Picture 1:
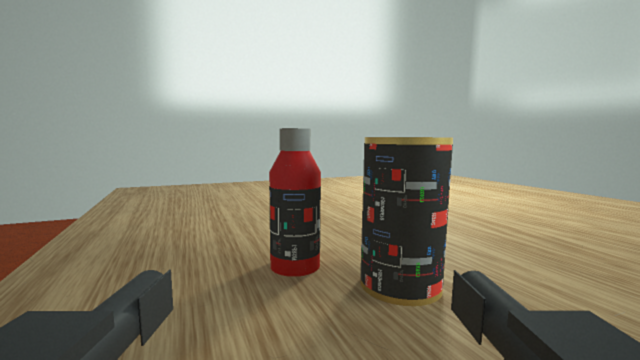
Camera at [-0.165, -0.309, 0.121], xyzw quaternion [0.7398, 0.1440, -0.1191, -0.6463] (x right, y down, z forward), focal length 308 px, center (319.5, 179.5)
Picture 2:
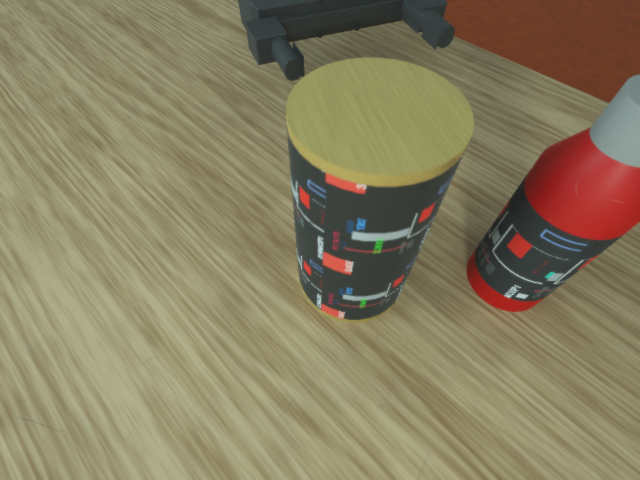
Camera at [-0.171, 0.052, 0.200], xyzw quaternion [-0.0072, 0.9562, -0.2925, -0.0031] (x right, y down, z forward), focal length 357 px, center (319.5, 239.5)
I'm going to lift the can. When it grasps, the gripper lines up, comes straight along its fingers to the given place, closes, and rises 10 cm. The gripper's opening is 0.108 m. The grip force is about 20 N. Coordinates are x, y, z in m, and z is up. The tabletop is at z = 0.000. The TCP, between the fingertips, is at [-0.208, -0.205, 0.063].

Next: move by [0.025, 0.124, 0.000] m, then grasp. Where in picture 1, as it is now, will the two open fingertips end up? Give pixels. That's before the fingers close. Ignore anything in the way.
[336, 218] and [484, 219]

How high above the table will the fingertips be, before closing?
0.063 m

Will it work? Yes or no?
No

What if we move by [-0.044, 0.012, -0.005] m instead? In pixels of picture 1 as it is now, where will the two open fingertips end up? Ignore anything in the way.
[122, 270] and [350, 271]

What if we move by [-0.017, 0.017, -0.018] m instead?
[176, 302] and [409, 302]
